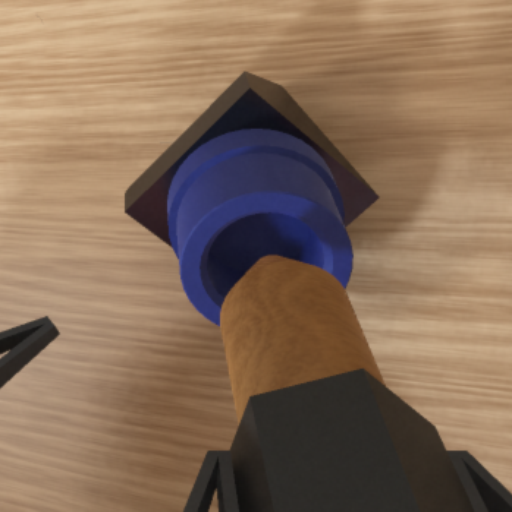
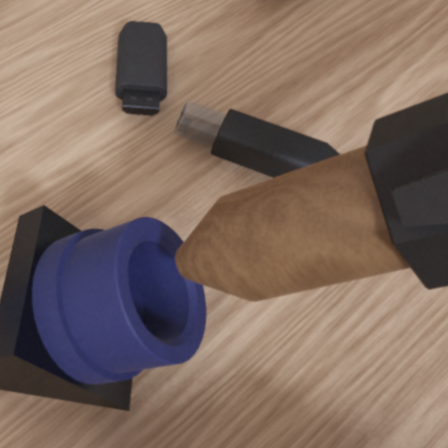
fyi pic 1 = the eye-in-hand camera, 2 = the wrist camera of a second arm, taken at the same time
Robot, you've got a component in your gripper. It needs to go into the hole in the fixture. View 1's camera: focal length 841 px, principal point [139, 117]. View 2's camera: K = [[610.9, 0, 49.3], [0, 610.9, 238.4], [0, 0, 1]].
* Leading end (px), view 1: [271, 270]
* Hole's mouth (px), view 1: [266, 267]
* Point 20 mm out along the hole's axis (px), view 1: [279, 323]
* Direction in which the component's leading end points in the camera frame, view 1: [-0.03, -0.42, 0.91]
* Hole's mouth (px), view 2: [164, 288]
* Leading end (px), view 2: [184, 263]
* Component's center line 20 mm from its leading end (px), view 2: [259, 242]
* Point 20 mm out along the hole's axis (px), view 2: [234, 270]
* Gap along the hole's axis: 8.2 mm
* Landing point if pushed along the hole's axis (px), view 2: [157, 271]
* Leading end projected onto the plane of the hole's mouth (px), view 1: [265, 249]

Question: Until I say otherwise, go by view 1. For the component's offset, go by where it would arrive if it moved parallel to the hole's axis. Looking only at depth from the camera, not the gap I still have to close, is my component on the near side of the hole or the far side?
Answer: It's on the near side.

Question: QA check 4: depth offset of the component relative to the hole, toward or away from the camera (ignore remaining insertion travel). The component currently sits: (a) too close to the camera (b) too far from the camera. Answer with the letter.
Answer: a

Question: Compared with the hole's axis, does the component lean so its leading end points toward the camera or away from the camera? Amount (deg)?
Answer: Toward, 1°

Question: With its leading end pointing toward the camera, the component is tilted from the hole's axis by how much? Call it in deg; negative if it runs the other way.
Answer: 1

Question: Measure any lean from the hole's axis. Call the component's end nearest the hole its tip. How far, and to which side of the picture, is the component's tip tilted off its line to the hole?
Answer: 2° to the left

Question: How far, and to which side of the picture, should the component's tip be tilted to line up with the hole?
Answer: 2° to the right
